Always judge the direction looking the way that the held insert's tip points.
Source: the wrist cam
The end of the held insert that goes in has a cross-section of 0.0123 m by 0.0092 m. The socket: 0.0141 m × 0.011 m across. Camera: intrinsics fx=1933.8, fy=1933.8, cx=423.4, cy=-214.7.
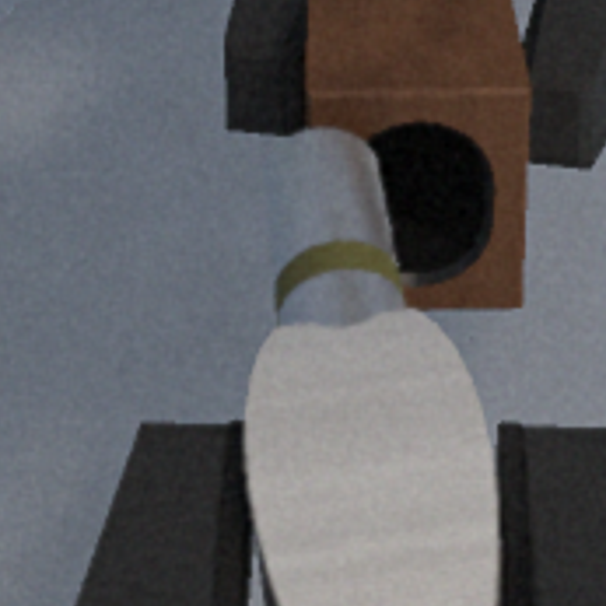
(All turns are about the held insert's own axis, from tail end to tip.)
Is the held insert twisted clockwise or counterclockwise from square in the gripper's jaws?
counterclockwise
